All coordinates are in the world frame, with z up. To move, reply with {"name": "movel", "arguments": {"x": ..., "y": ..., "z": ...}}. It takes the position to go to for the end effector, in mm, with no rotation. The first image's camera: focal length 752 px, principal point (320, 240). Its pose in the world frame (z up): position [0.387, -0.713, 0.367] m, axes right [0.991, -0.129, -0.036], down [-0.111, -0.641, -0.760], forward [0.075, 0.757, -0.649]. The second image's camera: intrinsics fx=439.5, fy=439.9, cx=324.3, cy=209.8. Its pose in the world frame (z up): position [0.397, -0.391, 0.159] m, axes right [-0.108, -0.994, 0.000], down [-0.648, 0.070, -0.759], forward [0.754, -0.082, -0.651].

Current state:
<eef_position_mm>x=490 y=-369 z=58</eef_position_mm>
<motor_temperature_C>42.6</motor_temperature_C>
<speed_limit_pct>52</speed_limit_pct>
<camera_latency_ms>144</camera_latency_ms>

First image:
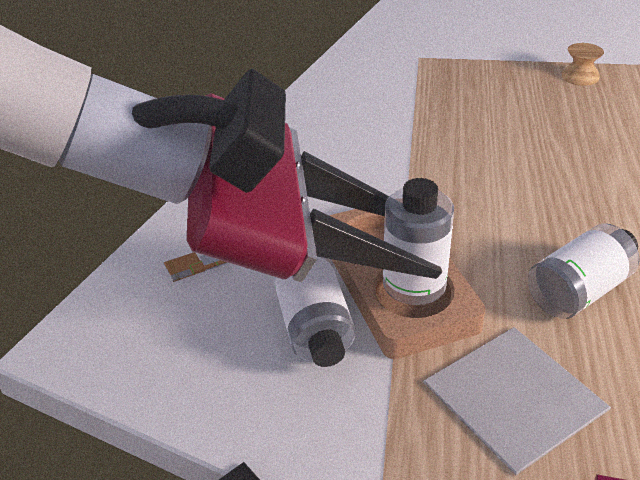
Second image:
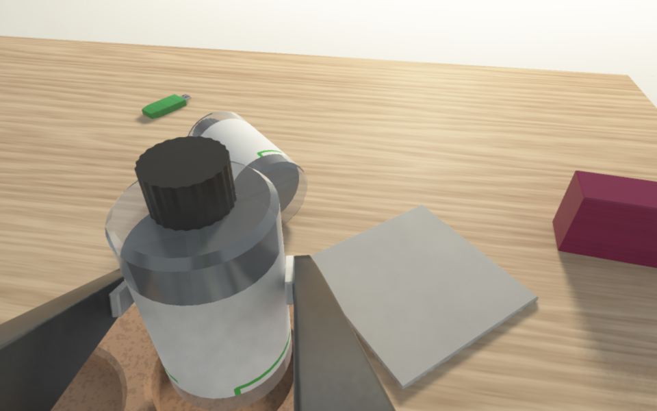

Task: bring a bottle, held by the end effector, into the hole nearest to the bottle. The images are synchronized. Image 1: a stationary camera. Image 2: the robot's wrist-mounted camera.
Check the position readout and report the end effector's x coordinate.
490
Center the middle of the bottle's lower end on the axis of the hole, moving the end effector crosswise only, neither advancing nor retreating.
{"name": "movel", "arguments": {"x": 490, "y": -366, "z": 58}}
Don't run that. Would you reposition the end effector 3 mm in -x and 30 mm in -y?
{"name": "movel", "arguments": {"x": 487, "y": -399, "z": 58}}
